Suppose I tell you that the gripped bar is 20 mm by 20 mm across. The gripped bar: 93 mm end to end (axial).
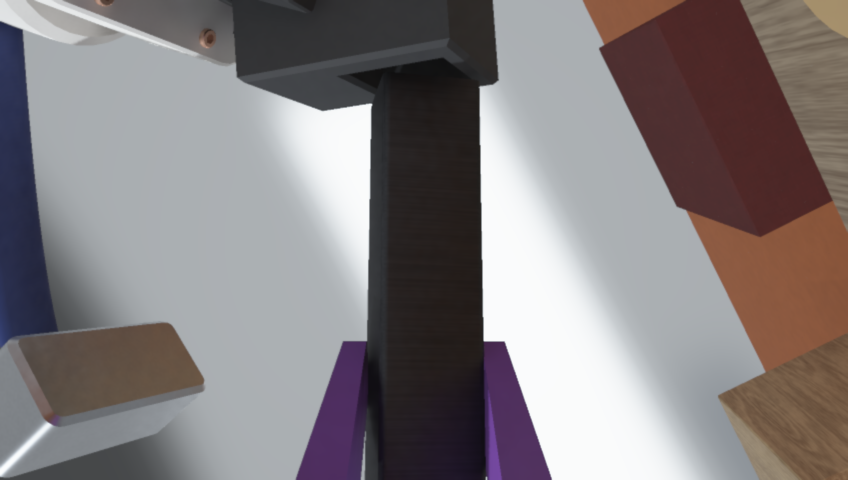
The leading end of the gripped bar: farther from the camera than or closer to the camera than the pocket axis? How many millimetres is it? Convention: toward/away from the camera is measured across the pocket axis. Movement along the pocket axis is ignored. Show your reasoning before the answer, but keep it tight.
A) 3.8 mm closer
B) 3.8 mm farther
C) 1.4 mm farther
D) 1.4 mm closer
Tip at (422, 95), pocket at (409, 79)
Gap along the axis ≈ 2.6 mm
Pushed straight in, it lands at (422, 83)
Its miss has a component of 4.6 px farther from the camera
Scale that way ≈ 1.22 px/mm
Offset = 4.6 / 1.22 = 3.8 mm
So: B

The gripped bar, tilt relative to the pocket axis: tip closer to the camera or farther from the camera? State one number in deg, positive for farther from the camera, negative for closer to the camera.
+10

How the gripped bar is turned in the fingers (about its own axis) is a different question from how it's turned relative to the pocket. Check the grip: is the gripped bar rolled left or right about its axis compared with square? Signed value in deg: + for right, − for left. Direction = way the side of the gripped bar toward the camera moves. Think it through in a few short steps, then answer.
Across its tip, its midline runs from (376, 91) to (468, 99)
Square in the fingers, that would run from (376, 95) to (469, 95)
So it's rolled about 12° right
So: +12

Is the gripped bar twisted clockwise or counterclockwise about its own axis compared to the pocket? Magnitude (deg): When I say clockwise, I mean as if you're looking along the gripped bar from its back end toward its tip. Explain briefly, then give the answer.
Across its tip, its midline runs from (376, 91) to (468, 99)
Matched to the pocket, that would run from (380, 102) to (467, 88)
So it's rolled about 33° clockwise
So: clockwise, 33°

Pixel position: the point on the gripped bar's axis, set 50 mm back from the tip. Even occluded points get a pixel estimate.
(422, 331)

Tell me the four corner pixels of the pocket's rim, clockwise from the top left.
(342, 76), (440, 59), (471, 82), (384, 96)

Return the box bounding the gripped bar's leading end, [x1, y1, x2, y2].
[369, 71, 481, 116]

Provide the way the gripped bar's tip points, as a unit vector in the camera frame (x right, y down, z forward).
[0.00, -0.98, 0.21]

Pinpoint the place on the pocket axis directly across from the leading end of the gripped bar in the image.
(410, 92)

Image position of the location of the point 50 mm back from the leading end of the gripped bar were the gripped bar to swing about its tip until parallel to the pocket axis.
(439, 330)
